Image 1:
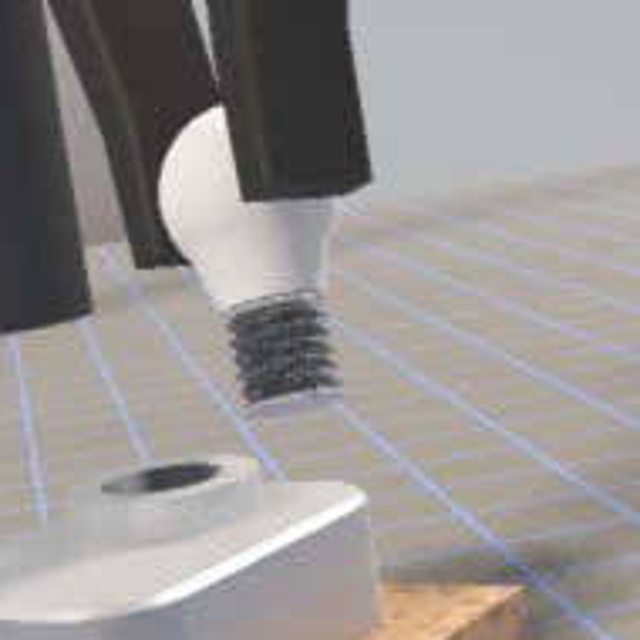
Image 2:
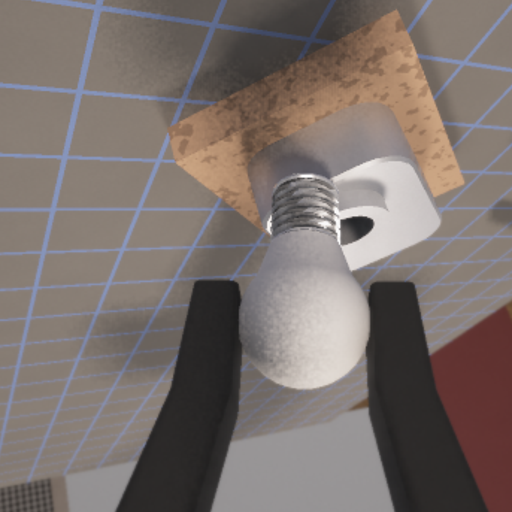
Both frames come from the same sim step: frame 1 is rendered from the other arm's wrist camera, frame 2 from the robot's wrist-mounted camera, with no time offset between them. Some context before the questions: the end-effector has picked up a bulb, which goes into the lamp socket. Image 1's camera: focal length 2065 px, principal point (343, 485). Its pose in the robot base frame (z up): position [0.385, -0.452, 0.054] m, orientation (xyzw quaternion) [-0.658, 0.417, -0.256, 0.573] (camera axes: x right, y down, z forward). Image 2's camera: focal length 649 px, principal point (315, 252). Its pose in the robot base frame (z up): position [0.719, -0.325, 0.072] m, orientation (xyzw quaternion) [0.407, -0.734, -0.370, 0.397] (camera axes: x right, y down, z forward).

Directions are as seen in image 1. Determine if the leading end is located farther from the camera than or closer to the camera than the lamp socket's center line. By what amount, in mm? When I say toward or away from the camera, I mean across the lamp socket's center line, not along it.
23.4 mm farther
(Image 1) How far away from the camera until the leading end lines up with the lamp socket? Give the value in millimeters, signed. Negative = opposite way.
-23.4
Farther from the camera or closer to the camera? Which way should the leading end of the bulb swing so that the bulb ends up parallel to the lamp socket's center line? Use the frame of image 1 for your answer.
farther
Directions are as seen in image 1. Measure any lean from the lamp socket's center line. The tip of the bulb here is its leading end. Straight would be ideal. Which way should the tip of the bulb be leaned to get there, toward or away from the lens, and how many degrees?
Away from the lens, 17°
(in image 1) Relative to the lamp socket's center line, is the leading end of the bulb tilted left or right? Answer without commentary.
right
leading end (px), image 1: (294, 407)
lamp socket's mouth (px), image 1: (162, 478)
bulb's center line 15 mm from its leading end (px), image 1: (271, 297)
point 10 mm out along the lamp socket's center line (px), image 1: (149, 397)
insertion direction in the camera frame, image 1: [0.14, 0.97, 0.21]
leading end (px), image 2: (305, 192)
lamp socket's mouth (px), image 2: (345, 232)
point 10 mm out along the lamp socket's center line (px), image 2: (358, 267)
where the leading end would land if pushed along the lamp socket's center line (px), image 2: (302, 184)
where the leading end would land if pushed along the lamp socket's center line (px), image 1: (296, 422)
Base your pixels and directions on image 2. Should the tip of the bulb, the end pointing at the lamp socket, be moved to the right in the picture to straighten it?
No
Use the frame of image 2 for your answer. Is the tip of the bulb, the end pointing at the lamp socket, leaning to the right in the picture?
Yes
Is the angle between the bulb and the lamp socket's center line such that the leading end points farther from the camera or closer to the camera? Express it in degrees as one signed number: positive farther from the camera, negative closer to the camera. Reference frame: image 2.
10
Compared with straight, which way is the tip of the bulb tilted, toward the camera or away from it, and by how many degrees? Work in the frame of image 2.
Away from the camera, 10°
